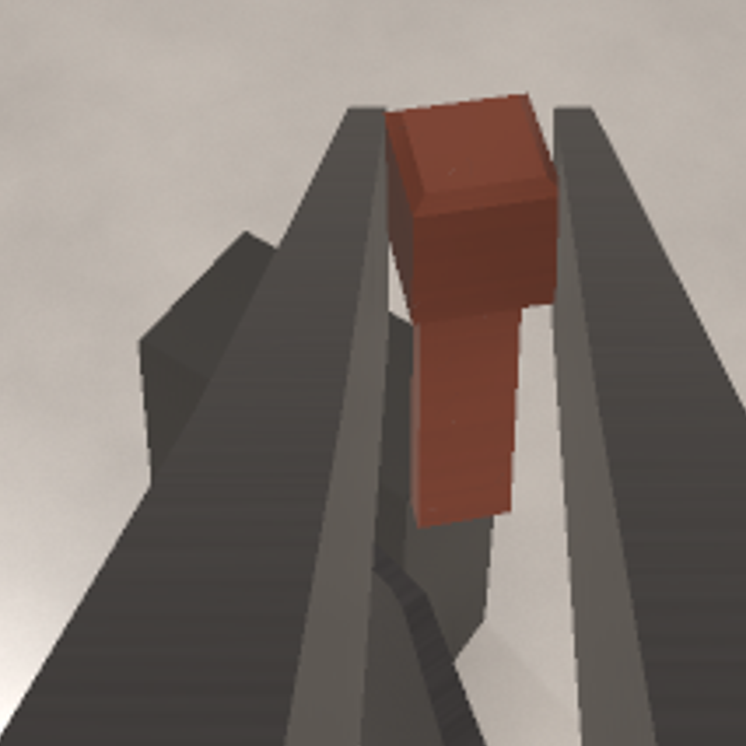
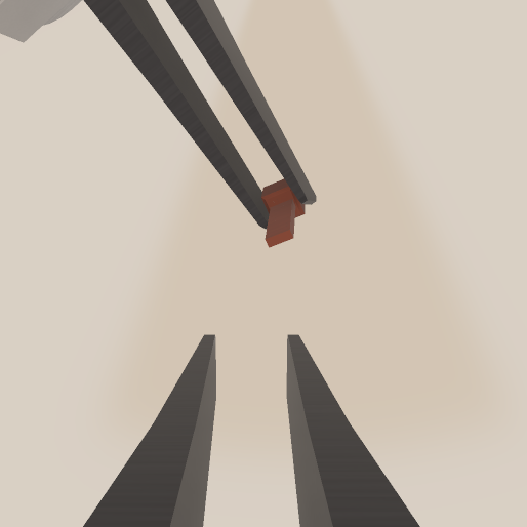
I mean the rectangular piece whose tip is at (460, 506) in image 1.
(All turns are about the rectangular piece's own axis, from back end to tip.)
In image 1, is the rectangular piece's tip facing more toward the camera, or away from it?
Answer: Away
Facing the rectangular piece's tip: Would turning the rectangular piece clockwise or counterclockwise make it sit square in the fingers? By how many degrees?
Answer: 13° counterclockwise
